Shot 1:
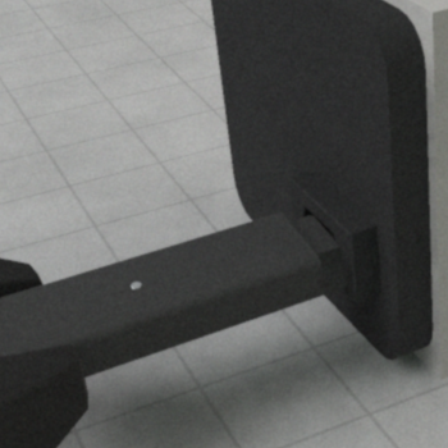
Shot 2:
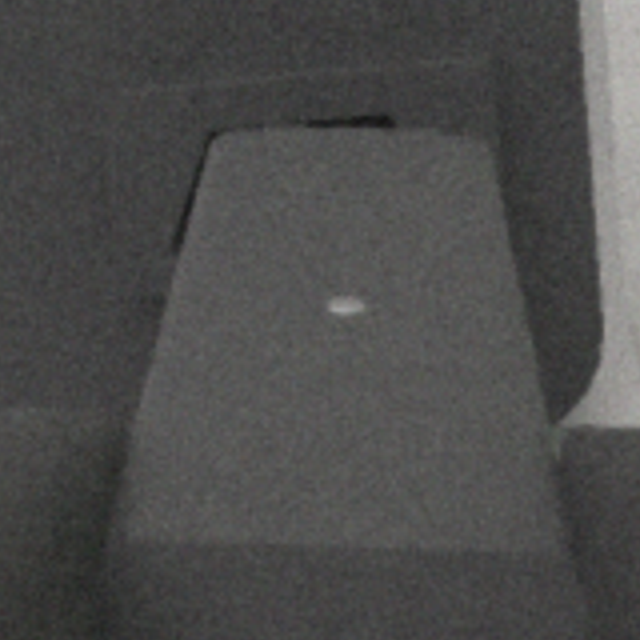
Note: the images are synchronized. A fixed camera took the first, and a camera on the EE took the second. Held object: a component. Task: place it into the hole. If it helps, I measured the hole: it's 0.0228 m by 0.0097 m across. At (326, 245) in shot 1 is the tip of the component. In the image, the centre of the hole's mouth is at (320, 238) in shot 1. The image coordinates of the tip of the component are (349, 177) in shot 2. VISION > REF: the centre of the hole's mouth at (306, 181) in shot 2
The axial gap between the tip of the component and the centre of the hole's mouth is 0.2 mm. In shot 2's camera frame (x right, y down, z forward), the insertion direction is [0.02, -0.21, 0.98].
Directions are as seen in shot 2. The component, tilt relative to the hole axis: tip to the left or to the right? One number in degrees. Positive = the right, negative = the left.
0
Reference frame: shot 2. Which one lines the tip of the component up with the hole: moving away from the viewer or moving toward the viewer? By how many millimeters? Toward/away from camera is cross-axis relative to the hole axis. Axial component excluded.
0.6 mm away
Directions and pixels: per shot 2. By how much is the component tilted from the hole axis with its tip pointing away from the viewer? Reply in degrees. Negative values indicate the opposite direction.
0
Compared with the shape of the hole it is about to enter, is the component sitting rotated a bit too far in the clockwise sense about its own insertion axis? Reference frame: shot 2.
Yes
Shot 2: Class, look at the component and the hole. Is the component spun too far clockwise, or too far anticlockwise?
clockwise
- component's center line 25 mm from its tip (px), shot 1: (220, 279)
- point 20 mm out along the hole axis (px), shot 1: (237, 265)
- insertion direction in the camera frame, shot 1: [0.86, -0.29, 0.43]
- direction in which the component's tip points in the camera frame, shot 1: [0.86, -0.29, 0.42]
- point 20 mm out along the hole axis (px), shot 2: (298, 267)
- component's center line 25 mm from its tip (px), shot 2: (346, 289)
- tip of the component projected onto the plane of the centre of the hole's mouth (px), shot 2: (349, 176)
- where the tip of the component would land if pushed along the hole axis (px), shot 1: (327, 244)
